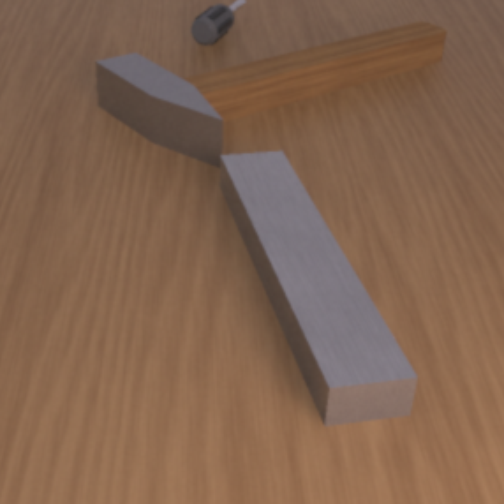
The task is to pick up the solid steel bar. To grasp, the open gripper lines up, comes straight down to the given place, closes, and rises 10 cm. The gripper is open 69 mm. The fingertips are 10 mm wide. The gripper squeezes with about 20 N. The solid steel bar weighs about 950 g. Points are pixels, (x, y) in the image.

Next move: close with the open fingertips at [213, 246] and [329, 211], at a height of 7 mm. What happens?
It slips out of the fingers as they lift.
